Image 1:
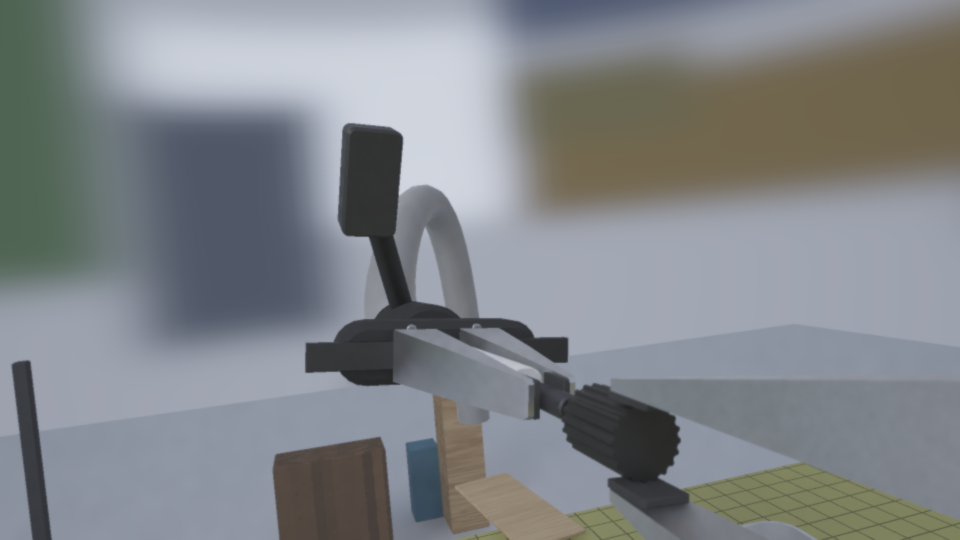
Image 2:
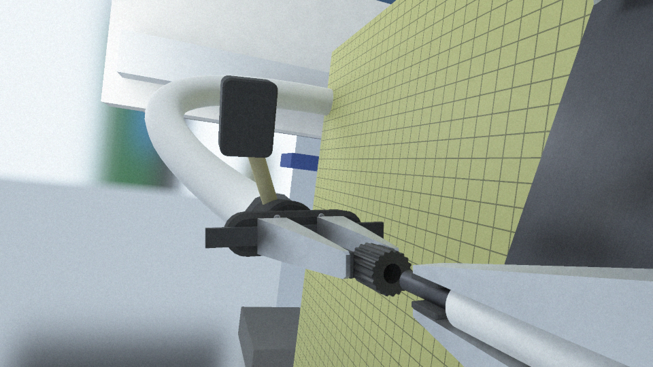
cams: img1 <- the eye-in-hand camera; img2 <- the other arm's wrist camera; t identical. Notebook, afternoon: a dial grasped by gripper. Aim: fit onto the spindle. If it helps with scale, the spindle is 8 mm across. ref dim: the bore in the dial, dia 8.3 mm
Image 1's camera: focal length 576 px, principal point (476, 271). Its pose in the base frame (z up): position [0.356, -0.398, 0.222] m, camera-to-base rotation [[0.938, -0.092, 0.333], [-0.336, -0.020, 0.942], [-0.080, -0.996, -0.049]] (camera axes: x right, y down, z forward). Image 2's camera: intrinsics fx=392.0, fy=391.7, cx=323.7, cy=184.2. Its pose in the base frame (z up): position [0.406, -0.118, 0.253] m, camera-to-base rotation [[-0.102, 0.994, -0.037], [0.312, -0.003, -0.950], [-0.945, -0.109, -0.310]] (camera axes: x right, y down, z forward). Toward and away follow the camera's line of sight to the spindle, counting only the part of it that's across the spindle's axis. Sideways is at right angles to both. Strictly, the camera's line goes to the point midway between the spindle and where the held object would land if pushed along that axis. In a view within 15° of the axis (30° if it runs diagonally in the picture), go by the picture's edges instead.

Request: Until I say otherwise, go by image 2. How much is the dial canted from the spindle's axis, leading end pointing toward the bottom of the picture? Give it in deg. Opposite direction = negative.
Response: 0.0

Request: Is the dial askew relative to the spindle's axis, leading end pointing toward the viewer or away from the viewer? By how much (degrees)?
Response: 0.0 degrees
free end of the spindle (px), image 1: (571, 409)
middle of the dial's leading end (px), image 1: (592, 418)
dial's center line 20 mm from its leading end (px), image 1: (637, 437)
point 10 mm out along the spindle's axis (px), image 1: (589, 417)
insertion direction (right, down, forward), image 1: [-0.33, 0.01, 0.94]
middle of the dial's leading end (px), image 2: (392, 273)
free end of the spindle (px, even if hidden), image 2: (407, 280)
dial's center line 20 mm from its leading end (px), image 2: (370, 264)
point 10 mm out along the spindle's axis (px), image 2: (394, 274)
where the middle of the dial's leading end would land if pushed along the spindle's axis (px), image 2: (407, 280)
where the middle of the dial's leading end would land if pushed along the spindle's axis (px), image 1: (571, 409)
